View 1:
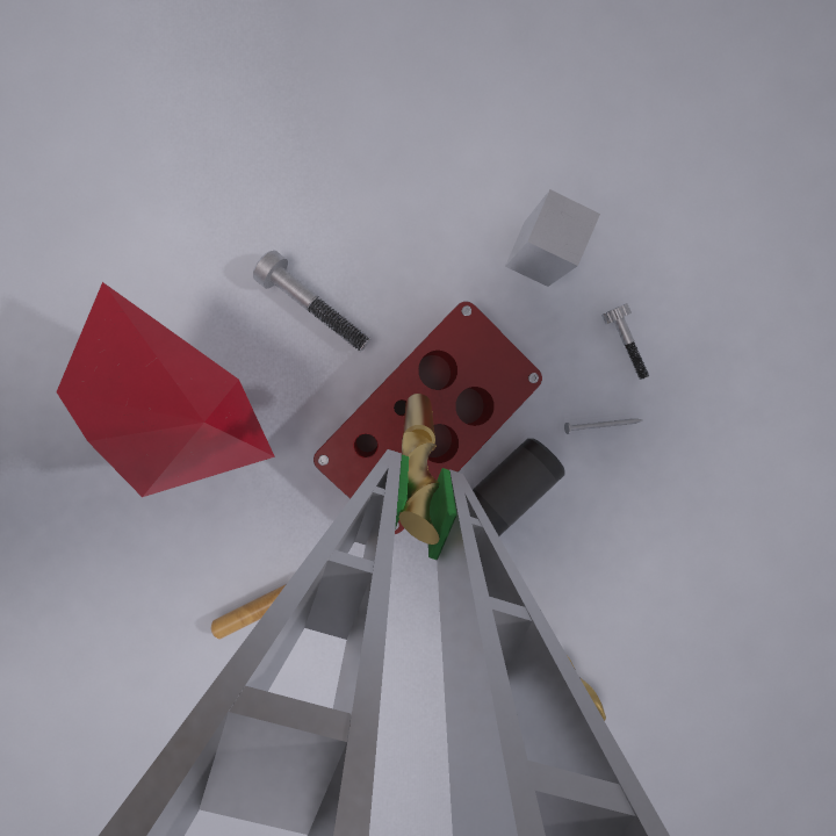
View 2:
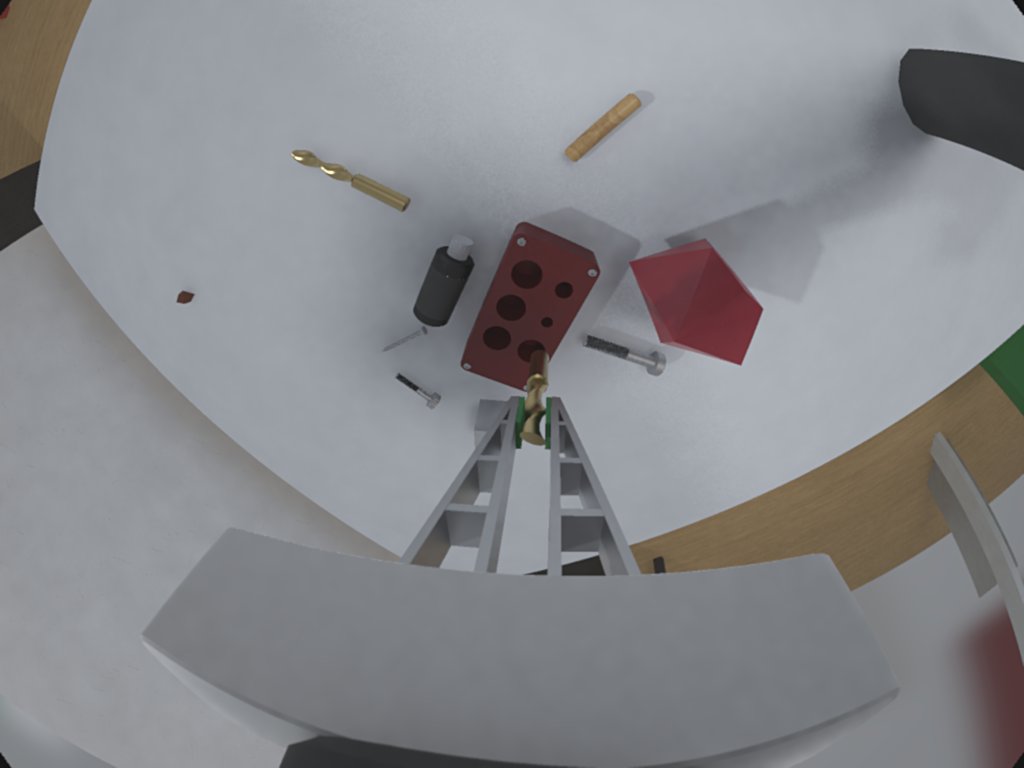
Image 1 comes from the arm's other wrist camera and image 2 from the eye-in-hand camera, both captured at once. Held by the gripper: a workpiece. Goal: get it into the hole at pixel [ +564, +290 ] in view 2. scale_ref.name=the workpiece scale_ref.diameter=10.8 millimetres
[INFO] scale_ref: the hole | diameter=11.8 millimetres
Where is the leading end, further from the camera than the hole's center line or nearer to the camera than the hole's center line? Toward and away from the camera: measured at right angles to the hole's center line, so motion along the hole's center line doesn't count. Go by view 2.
Further
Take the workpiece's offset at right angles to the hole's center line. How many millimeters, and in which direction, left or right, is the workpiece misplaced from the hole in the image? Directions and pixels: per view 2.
16.6 mm, left
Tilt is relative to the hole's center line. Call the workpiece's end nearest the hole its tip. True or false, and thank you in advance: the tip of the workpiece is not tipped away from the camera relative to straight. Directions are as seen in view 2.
False
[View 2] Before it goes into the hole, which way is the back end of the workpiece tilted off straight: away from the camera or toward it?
The back end is tilted 16° toward the camera.
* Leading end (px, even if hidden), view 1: (418, 405)
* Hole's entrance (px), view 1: (365, 445)
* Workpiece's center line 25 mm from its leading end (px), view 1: (418, 424)
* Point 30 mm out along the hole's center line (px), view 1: (363, 452)
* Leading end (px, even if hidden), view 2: (539, 357)
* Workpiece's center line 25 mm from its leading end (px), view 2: (538, 372)
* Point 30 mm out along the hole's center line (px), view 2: (566, 312)
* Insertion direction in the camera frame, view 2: [0.07, -0.63, 0.78]
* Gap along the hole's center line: 37.3 mm
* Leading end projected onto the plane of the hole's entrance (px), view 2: (540, 326)
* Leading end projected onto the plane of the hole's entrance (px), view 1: (412, 404)
